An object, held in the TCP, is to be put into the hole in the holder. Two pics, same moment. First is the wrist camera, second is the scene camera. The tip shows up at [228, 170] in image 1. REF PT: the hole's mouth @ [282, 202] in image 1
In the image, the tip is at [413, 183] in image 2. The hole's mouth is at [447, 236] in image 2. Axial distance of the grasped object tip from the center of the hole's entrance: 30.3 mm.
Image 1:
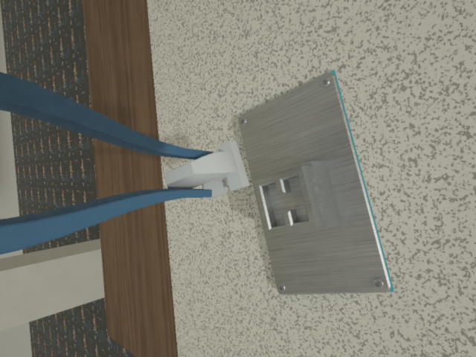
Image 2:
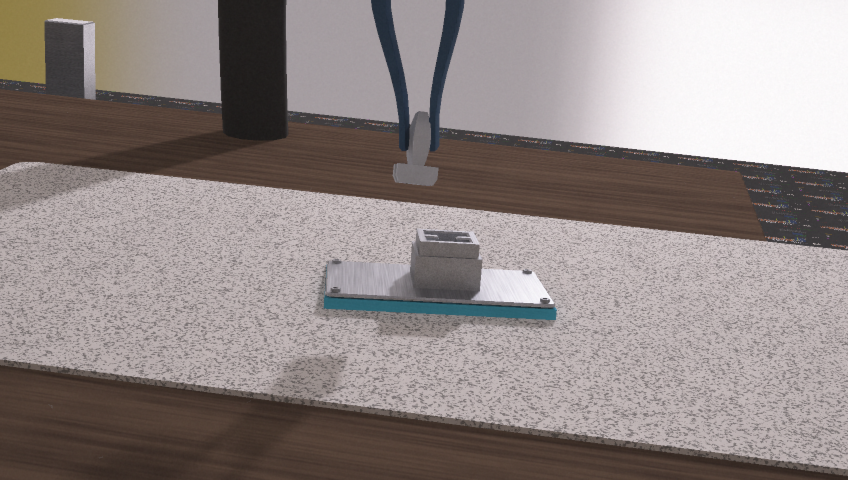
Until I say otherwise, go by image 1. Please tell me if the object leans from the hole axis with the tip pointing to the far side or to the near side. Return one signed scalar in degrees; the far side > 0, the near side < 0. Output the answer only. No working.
11
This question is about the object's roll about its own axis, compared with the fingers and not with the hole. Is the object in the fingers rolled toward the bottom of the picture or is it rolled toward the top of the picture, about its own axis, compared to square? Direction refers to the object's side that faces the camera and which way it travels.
Up
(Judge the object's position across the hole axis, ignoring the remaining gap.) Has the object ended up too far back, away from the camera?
Yes
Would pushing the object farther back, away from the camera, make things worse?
Yes
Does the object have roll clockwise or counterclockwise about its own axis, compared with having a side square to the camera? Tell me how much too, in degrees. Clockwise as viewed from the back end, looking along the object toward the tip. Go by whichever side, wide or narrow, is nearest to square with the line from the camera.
Counterclockwise, 15°
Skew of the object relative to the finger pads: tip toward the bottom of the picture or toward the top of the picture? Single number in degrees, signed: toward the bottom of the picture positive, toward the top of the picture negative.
-4
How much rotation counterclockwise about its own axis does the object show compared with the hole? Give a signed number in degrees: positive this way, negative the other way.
3
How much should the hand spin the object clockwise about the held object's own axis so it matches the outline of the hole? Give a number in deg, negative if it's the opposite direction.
3
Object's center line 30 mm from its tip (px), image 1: [192, 172]
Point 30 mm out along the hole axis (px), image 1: [249, 209]
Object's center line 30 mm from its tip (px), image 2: [419, 130]
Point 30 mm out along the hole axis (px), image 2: [451, 184]
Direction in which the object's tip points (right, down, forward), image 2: [-0.11, 0.99, 0.03]
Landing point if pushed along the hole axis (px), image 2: [410, 237]
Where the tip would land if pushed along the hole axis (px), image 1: [263, 168]
